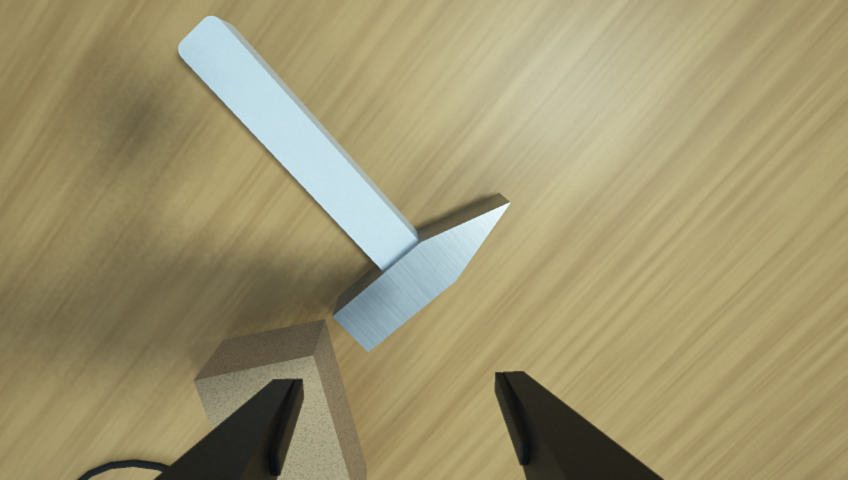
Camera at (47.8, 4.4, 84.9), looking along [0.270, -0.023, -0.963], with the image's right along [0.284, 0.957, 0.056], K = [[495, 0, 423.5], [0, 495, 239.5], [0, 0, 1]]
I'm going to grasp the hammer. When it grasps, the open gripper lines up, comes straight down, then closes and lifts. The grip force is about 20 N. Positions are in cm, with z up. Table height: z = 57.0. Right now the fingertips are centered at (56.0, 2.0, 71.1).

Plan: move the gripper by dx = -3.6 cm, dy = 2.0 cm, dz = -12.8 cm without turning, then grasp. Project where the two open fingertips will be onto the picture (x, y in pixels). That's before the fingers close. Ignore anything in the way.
(357, 190) and (468, 189)

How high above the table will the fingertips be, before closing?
1.3 cm

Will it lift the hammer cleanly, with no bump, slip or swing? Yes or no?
No

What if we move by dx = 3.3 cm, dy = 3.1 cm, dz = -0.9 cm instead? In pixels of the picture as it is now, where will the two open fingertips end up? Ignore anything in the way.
(427, 429) and (597, 423)

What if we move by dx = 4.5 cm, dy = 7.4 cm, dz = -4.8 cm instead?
(525, 364) and (662, 360)

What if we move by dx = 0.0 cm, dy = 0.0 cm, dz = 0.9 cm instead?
(298, 405) and (500, 398)

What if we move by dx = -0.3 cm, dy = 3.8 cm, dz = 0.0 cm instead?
(416, 346) and (607, 340)
